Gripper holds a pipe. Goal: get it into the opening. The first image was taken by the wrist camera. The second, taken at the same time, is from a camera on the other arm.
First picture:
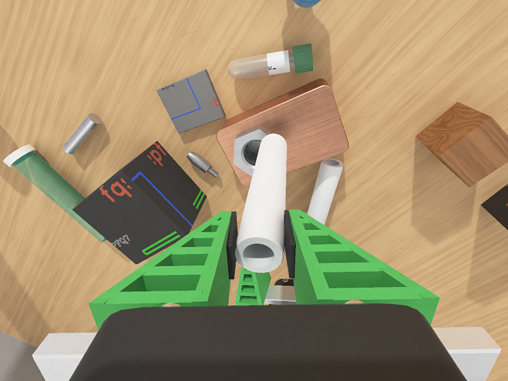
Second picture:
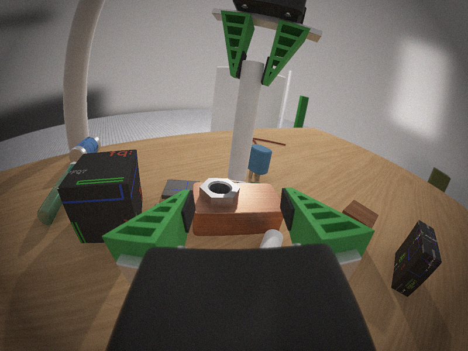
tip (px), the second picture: [236, 176]

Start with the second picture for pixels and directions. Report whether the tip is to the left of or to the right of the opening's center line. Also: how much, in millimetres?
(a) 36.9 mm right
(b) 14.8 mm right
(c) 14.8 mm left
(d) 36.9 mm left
b
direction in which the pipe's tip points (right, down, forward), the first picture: [0.11, -0.51, 0.86]
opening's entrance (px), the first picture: [256, 154]
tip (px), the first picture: [273, 146]
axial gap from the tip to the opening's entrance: 9.8 mm
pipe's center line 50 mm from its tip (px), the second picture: [244, 126]
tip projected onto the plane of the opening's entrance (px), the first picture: [274, 141]

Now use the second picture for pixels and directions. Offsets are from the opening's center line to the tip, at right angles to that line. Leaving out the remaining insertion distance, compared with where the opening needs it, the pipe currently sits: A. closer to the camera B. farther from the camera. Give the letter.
B

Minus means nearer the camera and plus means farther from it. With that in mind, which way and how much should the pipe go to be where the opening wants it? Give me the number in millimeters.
-8.0 mm
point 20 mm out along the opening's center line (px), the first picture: [253, 166]
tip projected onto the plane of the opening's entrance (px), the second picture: [235, 184]
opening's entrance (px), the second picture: [220, 187]
